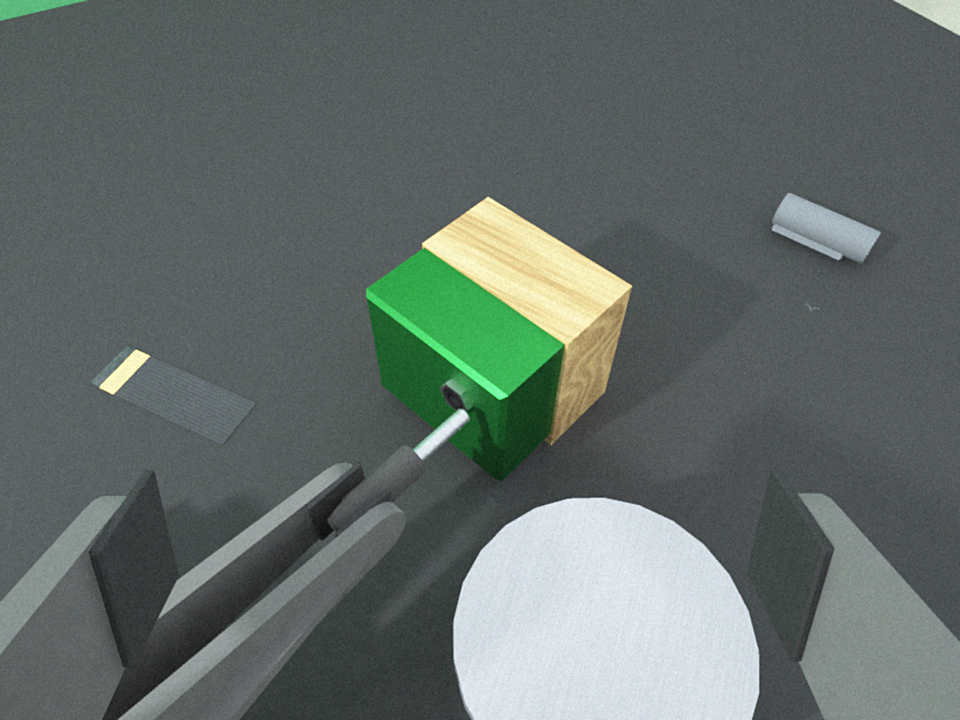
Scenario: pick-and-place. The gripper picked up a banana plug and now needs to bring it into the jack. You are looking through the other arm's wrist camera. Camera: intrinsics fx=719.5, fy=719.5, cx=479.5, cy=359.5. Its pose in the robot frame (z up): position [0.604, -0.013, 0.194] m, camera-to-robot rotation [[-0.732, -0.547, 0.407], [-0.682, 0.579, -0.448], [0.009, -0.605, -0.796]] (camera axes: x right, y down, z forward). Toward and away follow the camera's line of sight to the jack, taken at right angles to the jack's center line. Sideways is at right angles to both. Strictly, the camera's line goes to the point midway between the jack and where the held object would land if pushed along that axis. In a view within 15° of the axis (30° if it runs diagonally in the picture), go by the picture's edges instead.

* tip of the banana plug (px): [465, 413]
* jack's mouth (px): [453, 399]
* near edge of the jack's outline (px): [455, 397]
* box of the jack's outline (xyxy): [447, 392, 459, 405]
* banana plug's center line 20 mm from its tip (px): [408, 464]
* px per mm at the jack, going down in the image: 3.8
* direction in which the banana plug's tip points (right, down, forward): [0.68, -0.58, 0.45]
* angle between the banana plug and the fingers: 0°
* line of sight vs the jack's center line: 67°
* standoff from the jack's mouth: 2.0 mm
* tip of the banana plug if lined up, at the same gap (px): [447, 404]
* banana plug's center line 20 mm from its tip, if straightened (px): [408, 464]
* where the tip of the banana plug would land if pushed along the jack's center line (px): [470, 409]
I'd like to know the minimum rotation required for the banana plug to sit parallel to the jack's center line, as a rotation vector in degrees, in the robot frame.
[0, 0, 0]
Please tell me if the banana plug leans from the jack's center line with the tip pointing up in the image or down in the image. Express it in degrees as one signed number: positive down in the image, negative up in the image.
0
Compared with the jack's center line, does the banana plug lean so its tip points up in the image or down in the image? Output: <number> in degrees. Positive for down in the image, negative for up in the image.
0
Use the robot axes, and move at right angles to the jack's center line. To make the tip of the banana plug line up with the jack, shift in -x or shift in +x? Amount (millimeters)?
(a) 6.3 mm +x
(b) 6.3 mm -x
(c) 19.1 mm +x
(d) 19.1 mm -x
a
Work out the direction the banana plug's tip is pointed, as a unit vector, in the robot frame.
[0.00, -1.00, 0.00]
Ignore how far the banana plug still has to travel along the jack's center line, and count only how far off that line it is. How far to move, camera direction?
4.4 mm away from the camera.
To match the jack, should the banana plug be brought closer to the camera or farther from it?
Farther
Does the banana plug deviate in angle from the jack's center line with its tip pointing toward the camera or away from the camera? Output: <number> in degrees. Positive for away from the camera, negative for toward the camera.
0
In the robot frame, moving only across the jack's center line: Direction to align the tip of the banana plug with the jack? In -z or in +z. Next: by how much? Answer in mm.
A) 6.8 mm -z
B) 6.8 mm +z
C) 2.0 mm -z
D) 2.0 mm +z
C
